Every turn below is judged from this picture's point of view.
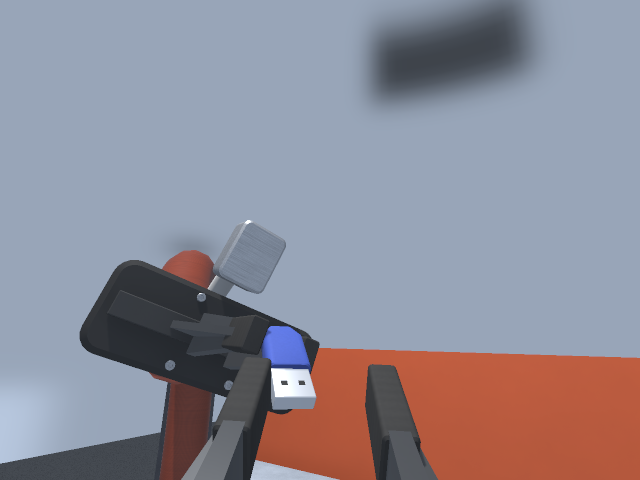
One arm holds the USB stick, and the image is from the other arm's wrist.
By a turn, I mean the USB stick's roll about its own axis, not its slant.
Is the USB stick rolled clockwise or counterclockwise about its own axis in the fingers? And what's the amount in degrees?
21.2° counterclockwise

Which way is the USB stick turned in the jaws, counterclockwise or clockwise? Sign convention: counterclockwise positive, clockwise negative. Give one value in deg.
21.2

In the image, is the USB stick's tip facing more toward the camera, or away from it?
Toward
